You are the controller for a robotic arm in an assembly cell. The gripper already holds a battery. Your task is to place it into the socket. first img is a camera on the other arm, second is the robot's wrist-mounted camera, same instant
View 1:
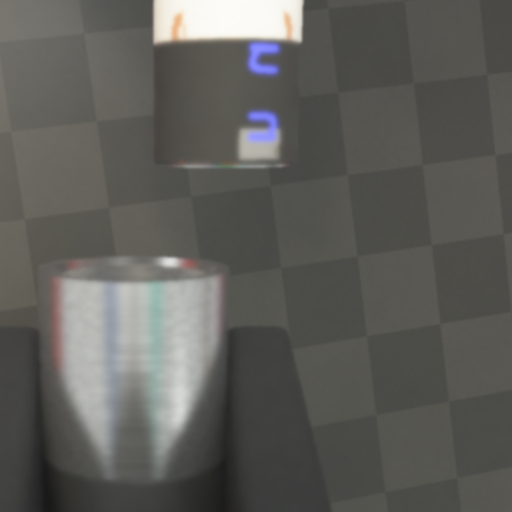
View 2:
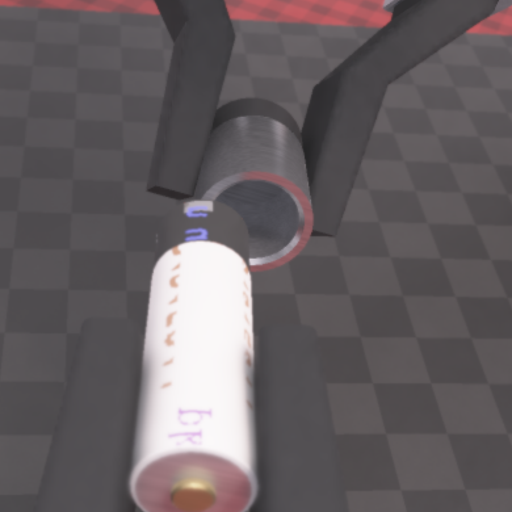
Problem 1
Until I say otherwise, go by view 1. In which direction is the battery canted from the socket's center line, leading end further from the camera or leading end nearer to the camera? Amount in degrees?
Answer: 0 degrees
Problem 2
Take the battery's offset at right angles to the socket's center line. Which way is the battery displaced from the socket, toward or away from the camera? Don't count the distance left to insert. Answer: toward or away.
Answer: toward
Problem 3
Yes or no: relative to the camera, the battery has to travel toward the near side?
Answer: No
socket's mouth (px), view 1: (133, 267)
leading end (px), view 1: (224, 165)
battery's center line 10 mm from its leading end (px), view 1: (226, 61)
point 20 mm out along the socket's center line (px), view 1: (133, 69)
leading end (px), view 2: (202, 237)
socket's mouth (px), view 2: (253, 223)
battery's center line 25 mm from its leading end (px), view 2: (199, 342)
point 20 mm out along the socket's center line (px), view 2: (256, 296)
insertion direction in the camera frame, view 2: [0.03, -0.63, 0.77]
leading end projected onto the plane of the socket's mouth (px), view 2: (204, 201)
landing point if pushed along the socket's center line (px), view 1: (222, 269)
